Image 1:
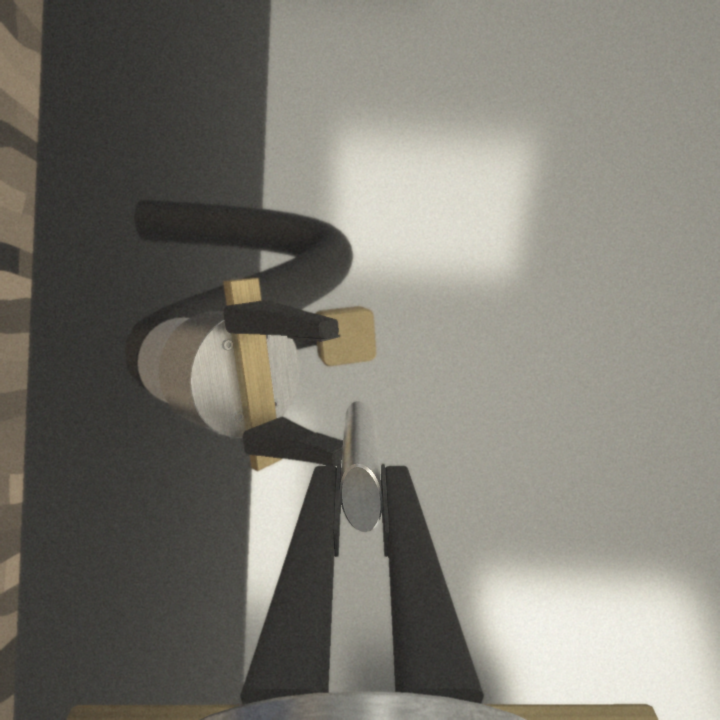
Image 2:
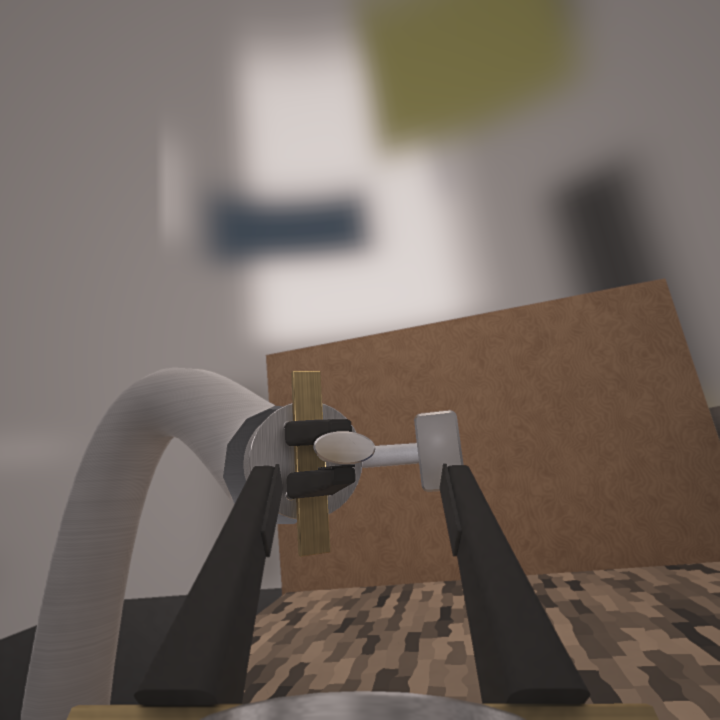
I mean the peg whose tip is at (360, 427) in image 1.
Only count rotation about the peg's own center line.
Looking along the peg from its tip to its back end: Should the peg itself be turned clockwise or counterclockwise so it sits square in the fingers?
Counterclockwise
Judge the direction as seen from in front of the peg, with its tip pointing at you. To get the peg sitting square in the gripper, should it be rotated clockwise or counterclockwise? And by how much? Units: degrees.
Counterclockwise, 6.9°
